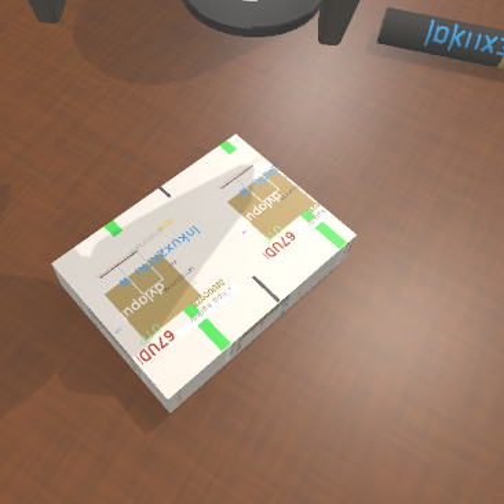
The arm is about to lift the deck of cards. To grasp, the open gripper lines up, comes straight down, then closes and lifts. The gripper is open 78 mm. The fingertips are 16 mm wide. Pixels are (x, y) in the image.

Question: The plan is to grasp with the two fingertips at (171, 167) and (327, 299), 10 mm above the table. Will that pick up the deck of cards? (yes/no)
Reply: yes
